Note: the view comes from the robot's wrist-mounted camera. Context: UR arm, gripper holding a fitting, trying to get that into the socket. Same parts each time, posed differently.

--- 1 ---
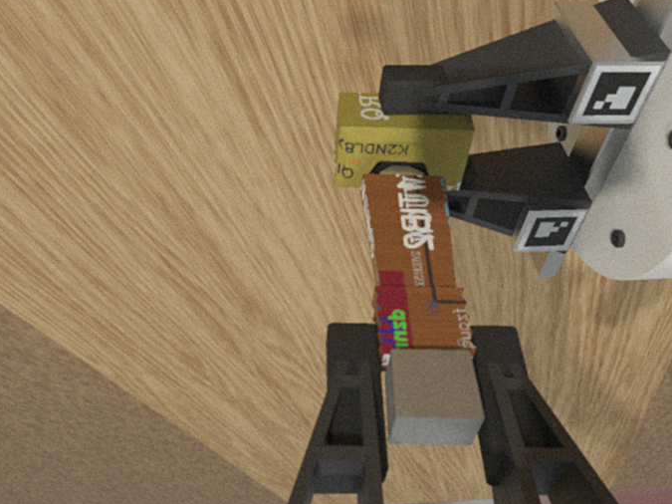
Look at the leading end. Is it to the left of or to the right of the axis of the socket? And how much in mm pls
0 mm

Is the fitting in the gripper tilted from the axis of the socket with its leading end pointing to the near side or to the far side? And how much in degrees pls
0°

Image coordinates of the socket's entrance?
[399, 170]

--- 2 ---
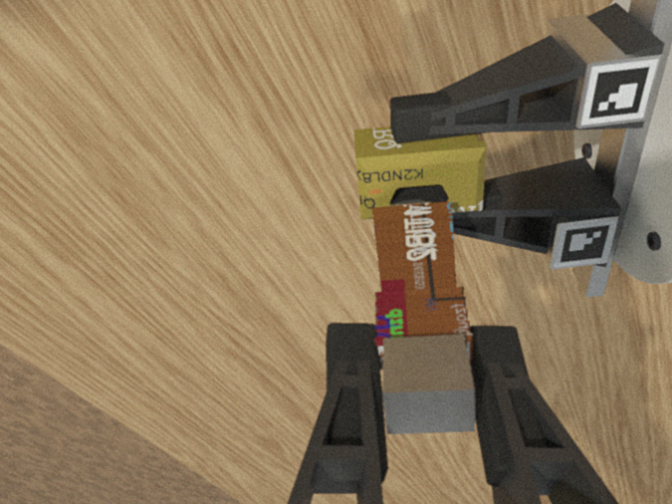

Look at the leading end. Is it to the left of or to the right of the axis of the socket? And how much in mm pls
Left, 2 mm

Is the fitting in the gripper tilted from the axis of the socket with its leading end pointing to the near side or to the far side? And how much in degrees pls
Far side, 6°

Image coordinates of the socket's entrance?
[419, 195]

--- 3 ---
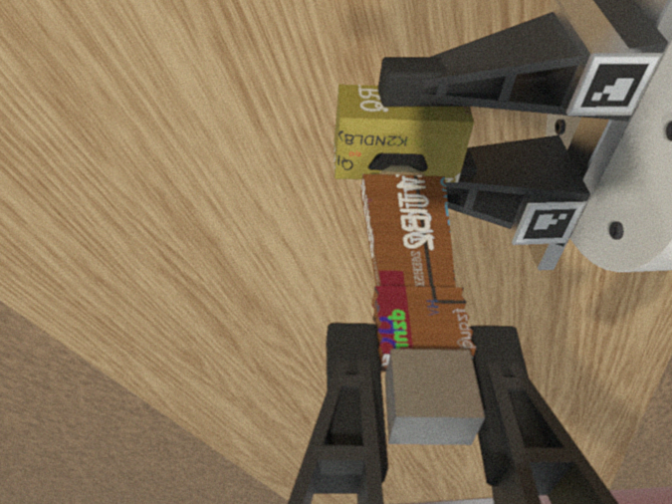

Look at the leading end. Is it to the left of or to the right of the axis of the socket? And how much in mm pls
0 mm

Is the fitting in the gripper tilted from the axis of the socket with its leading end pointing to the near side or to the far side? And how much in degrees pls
0°

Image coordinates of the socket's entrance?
[399, 162]

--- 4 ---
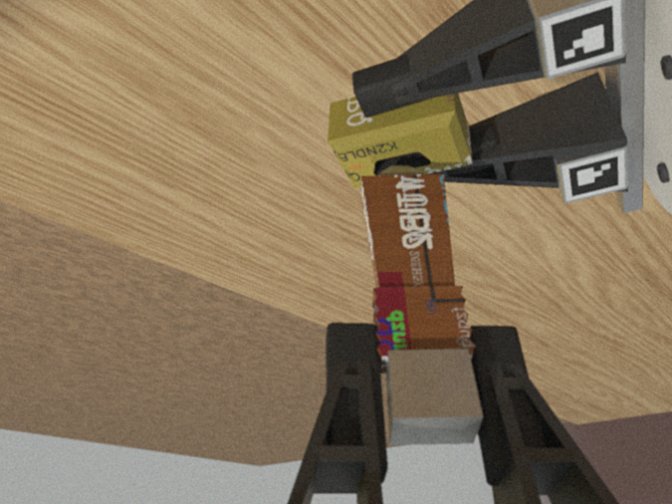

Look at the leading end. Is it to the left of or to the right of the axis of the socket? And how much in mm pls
0 mm

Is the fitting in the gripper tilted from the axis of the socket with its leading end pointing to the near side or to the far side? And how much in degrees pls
Far side, 7°

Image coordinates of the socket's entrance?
[400, 163]

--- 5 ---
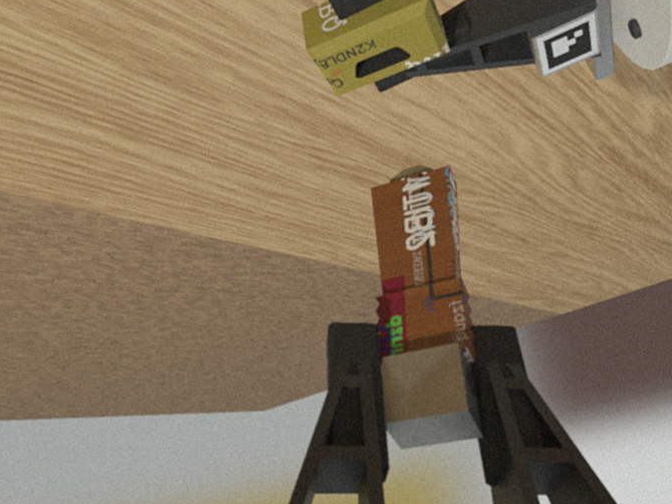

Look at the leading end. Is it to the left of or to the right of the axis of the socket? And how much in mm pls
Right, 2 mm

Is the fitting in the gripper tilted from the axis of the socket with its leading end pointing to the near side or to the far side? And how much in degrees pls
Far side, 14°

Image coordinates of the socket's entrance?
[380, 61]

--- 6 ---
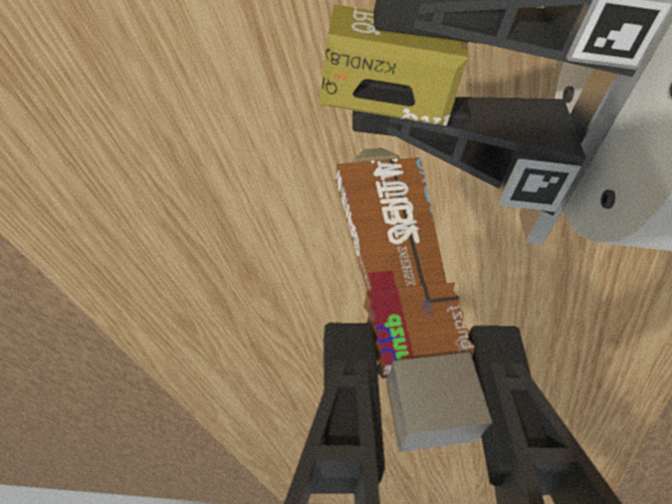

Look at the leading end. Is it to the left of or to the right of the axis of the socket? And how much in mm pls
Left, 2 mm

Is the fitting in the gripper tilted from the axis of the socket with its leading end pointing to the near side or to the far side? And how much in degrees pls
Near side, 9°

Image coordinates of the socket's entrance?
[385, 92]

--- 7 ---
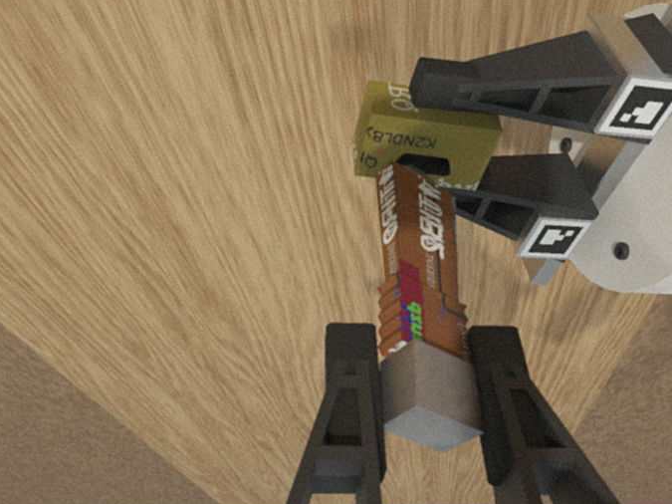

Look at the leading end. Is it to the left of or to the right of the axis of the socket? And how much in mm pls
Left, 2 mm

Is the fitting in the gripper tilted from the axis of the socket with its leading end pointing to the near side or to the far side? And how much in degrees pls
Far side, 1°

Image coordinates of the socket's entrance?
[423, 164]

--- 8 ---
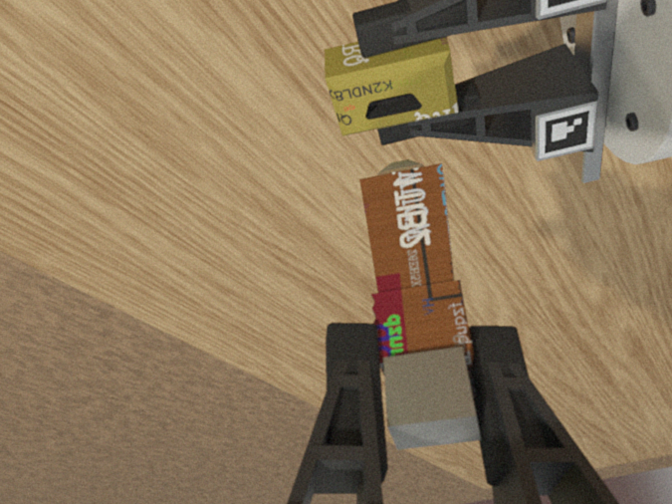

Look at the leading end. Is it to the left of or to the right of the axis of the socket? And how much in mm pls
0 mm

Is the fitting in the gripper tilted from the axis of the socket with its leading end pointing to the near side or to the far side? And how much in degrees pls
Near side, 2°

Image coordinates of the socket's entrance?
[392, 106]
